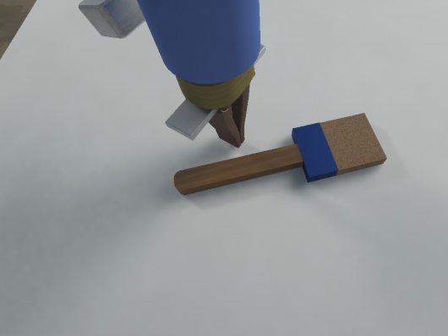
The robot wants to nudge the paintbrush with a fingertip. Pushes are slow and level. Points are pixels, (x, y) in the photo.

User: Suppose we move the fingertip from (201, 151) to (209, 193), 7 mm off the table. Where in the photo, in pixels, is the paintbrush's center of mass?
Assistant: (300, 155)

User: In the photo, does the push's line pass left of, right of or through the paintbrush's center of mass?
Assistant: Left of it

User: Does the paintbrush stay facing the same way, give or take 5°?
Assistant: No
